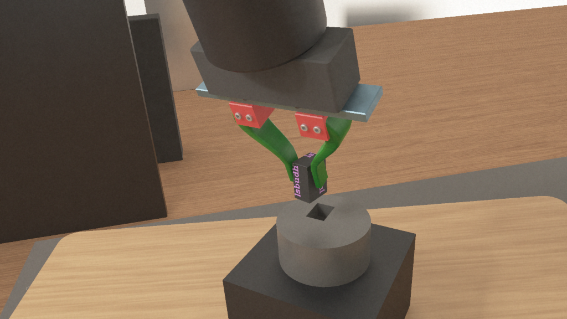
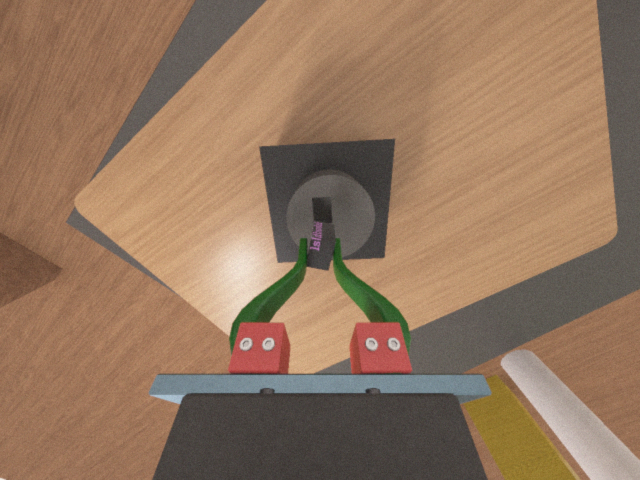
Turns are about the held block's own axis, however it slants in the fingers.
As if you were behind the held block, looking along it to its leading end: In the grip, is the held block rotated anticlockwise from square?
No
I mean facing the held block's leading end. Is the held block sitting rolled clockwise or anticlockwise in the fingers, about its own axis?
Anticlockwise
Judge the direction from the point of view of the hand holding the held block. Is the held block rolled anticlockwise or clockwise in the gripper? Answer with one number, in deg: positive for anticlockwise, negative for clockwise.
-11
